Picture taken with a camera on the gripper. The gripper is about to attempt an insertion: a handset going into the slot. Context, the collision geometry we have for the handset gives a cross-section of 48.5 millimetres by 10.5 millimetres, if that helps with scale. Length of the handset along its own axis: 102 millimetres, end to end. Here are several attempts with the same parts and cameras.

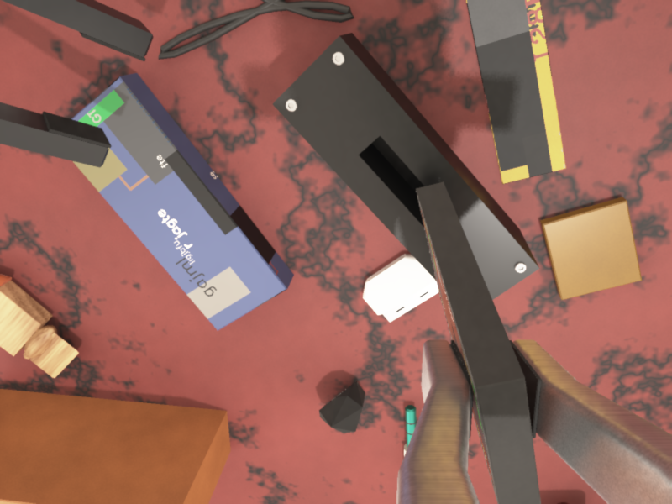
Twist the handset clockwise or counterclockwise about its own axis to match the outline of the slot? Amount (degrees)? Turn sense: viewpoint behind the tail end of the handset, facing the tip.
Counterclockwise, 28°
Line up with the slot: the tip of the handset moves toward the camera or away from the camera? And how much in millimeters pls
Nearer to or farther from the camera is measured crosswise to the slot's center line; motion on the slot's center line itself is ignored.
Toward, 19 mm
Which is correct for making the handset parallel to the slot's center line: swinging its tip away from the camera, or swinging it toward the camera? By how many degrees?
Away, 9°
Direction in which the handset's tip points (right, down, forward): [0.00, -0.52, 0.85]

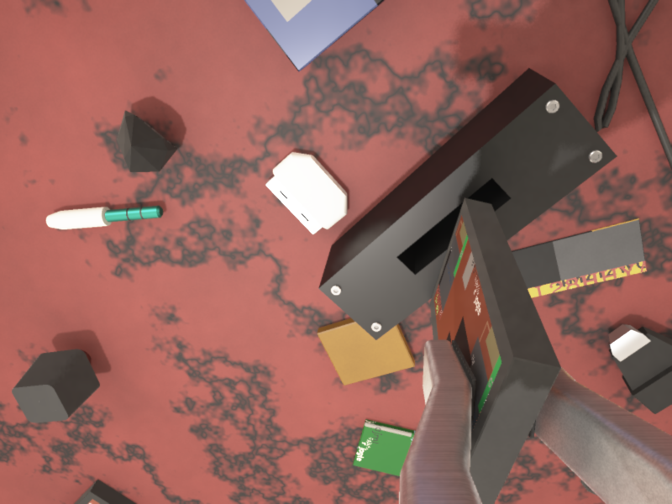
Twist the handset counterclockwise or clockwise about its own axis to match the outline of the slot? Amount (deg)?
Clockwise, 33°
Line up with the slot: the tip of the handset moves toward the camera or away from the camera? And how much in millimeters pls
Toward, 12 mm
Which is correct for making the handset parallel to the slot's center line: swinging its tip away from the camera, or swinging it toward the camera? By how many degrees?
0°
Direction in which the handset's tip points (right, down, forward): [0.11, -0.43, 0.90]

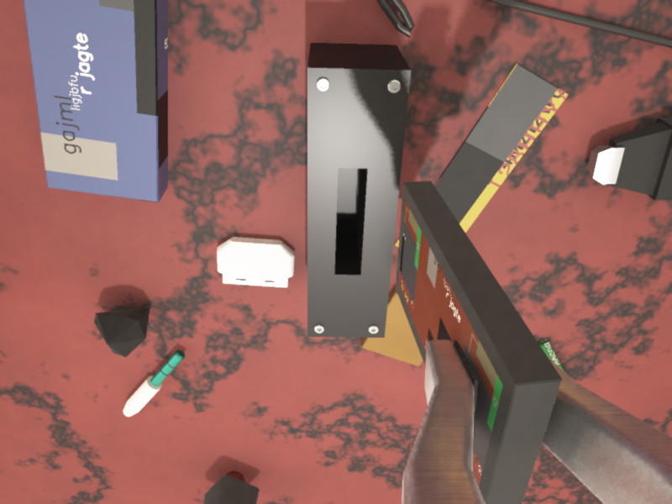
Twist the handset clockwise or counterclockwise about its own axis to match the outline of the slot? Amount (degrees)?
Clockwise, 2°
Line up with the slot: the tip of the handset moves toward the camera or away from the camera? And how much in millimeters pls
Toward, 6 mm
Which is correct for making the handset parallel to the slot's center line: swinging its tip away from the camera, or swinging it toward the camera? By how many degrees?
Away, 2°
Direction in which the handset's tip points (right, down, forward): [-0.13, -0.53, 0.84]
